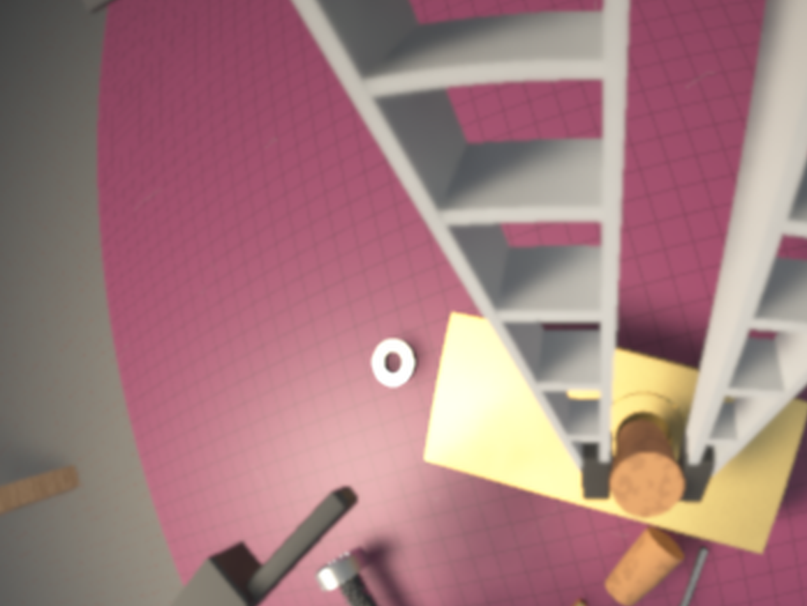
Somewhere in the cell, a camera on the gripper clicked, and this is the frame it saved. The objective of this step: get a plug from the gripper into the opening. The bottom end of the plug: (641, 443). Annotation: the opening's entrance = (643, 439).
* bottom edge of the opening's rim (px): (642, 467)
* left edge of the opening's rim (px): (614, 438)
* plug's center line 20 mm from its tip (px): (645, 477)
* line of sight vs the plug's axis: 22.9 degrees
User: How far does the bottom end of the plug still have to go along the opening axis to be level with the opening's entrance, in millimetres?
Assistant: Can't tell exactly when looking along the axis: probably 0 to 13 mm. A look from the side would settle it.
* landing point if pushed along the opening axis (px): (643, 438)
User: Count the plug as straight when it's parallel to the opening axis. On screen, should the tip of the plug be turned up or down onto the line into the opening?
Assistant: down
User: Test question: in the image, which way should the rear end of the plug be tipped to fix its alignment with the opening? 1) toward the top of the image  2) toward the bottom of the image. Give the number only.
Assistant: 1
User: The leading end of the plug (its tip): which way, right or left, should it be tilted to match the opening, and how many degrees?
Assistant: Right, 7.2°
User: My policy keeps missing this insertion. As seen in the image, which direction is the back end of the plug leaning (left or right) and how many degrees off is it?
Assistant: Right, 7.2 degrees
